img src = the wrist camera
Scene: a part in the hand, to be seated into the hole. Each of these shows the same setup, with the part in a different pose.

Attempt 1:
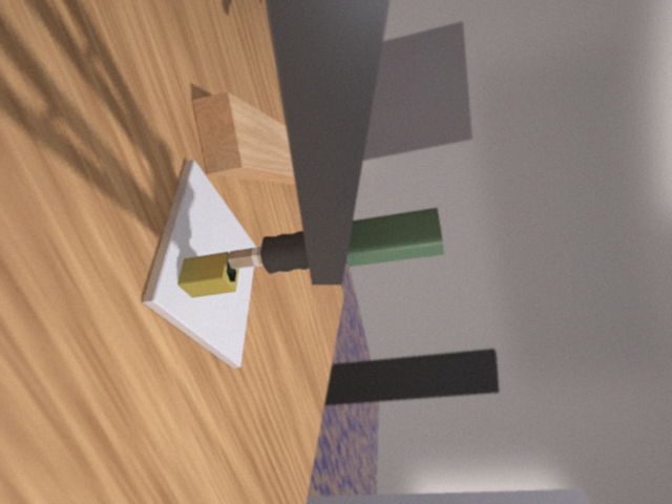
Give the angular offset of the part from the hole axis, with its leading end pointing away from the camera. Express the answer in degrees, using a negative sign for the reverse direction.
2
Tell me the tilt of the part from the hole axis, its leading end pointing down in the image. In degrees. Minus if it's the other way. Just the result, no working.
-1
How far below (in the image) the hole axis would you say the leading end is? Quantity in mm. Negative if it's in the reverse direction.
-4
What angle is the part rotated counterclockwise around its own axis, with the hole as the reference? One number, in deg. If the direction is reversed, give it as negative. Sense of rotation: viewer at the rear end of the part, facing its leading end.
-2
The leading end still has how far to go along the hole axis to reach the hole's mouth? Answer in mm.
2 mm

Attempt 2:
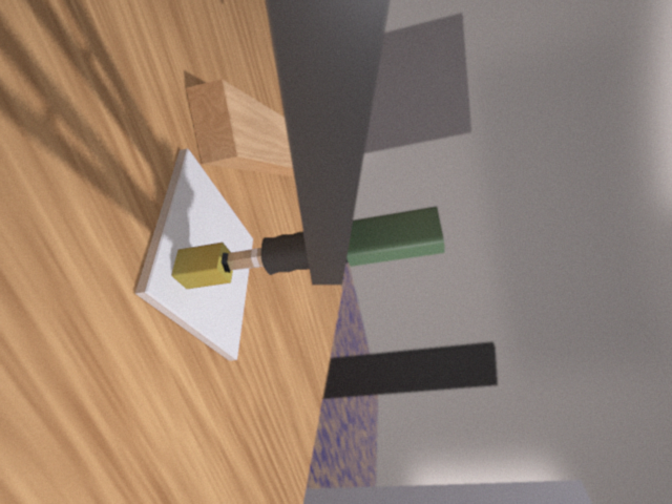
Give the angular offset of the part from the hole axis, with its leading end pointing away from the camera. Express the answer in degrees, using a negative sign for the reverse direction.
0
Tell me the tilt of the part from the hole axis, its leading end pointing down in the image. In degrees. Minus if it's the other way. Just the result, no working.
0
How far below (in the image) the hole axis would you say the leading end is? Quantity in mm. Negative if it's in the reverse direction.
0
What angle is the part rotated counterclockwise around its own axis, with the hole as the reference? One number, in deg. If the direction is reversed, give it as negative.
0
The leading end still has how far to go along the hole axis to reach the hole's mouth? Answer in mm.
2 mm

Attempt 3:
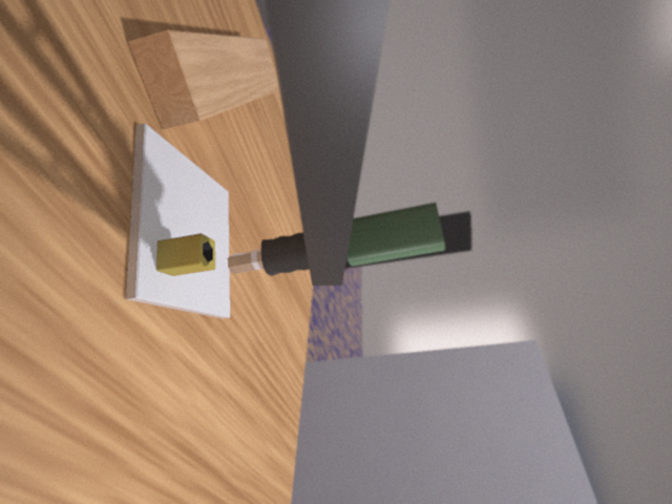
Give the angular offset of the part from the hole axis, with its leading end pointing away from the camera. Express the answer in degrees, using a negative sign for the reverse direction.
0
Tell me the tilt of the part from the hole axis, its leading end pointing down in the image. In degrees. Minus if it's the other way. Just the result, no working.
2
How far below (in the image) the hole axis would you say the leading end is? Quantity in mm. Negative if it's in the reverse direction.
5
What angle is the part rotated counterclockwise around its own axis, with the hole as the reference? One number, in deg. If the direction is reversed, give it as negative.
-1
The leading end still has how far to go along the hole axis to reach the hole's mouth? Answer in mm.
9 mm

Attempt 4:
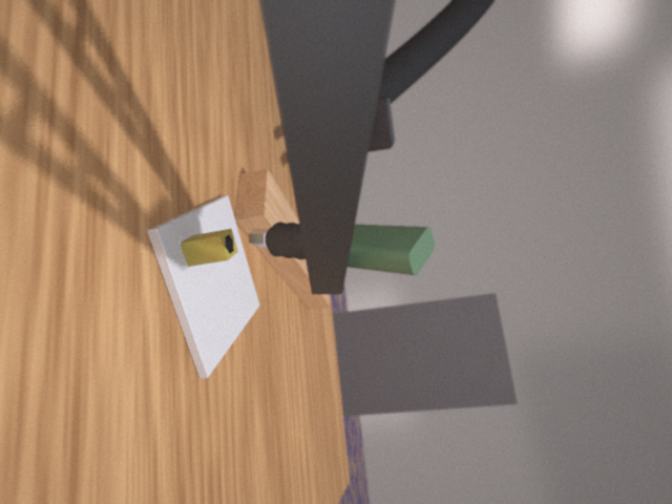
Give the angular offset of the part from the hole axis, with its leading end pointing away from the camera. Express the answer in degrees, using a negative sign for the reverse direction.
29
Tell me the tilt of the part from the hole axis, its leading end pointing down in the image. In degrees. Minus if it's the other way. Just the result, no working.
-9
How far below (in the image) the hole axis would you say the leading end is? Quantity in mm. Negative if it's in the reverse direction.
-1
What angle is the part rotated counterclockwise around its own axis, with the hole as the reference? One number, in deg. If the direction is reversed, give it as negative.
16
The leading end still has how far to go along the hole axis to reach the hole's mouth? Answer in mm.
11 mm

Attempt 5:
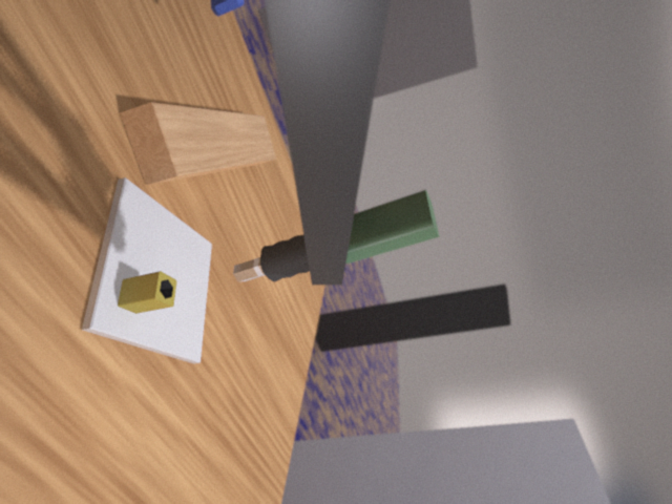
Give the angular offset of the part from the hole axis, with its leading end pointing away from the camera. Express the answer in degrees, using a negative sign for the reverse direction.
6
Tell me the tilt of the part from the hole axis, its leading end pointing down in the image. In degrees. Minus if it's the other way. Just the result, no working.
5
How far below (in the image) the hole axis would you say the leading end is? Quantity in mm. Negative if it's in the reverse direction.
0
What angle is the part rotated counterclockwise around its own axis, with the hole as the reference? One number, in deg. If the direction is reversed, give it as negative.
-7
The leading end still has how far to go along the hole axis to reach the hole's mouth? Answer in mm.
30 mm

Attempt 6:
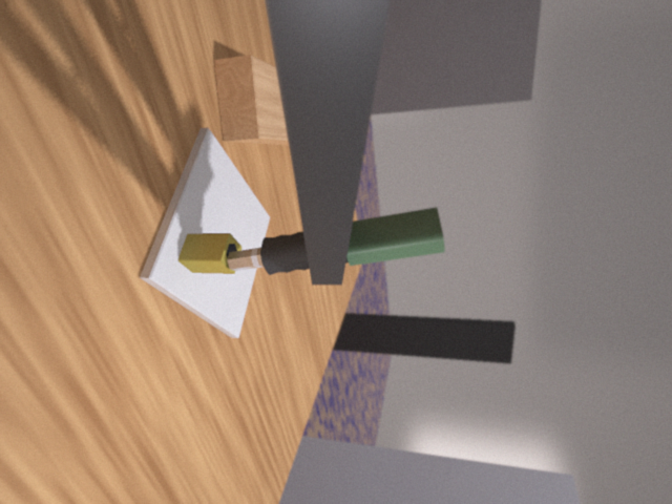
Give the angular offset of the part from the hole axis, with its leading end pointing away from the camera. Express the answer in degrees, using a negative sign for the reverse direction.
-5
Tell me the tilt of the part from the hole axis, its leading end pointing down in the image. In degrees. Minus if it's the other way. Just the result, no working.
9
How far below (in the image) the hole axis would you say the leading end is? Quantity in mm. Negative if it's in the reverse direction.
3
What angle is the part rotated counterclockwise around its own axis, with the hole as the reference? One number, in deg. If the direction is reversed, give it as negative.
-12
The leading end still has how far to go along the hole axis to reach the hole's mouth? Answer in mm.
1 mm

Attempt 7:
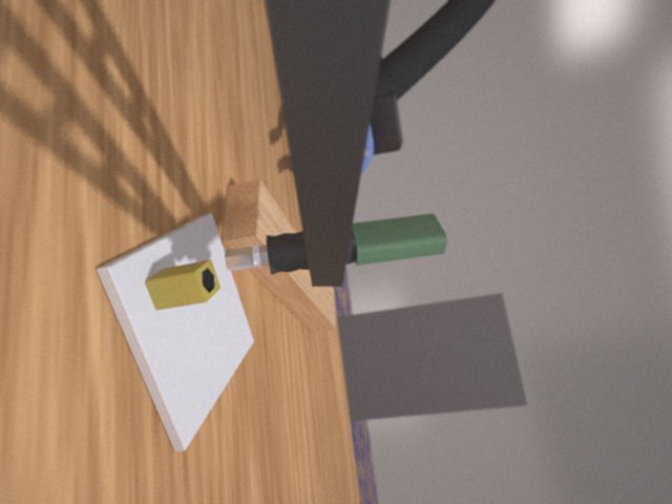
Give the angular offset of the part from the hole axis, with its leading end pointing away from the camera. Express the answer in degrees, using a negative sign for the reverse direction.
-18
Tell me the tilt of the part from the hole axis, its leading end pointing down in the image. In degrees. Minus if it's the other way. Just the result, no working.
-3
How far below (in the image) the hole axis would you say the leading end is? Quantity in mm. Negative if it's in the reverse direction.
-5
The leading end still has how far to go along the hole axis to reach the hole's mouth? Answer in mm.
4 mm

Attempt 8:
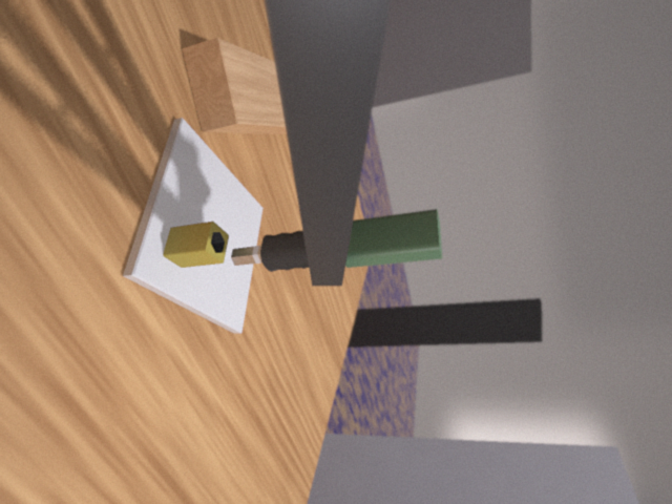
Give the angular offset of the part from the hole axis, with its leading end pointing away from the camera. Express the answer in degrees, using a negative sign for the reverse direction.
0
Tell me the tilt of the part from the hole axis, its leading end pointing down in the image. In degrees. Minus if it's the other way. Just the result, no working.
0
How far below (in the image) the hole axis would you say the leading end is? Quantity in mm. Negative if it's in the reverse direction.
6
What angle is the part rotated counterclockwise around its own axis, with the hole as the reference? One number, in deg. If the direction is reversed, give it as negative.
-1
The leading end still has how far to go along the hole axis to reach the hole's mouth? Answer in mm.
0 mm
